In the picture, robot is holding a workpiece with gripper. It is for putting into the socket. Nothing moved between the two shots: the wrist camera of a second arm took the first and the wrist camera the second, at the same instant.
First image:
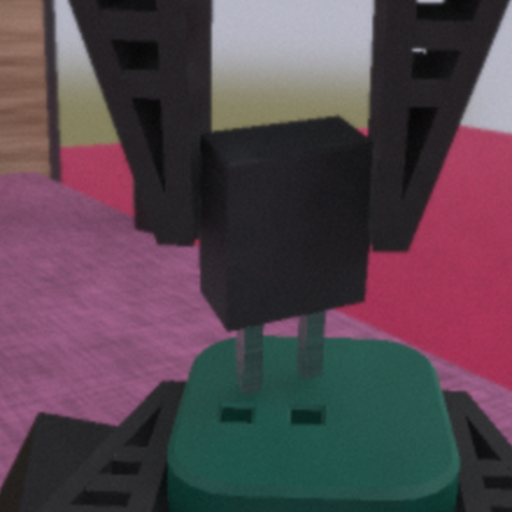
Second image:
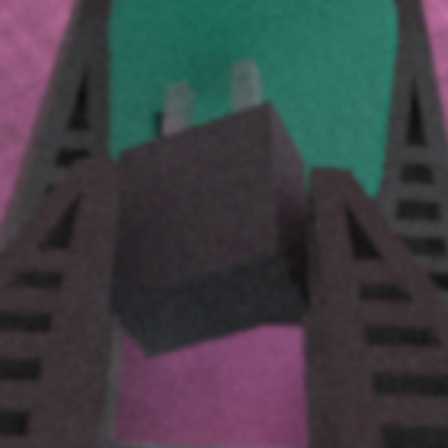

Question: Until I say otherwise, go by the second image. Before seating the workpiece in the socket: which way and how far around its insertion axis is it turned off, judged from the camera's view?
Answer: counterclockwise 26°

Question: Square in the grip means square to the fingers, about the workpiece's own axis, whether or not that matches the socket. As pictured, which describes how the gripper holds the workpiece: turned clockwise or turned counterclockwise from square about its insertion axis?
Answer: It's held turned counterclockwise from square.

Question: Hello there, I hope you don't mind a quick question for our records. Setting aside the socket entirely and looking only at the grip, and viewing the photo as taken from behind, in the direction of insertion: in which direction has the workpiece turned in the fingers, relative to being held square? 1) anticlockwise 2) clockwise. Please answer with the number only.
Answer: 1

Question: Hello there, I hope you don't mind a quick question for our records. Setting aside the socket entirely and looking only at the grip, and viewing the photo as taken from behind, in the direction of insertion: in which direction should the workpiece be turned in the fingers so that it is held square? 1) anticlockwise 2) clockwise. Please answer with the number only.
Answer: 2

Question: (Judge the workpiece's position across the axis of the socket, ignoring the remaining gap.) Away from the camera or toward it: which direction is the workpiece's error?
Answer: Toward the camera.

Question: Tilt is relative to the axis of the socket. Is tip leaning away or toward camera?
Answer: toward

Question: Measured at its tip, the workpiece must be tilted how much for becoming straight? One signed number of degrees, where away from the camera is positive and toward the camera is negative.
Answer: +9°

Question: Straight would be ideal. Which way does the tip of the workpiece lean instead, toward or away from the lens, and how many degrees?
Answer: Toward the lens, 9°
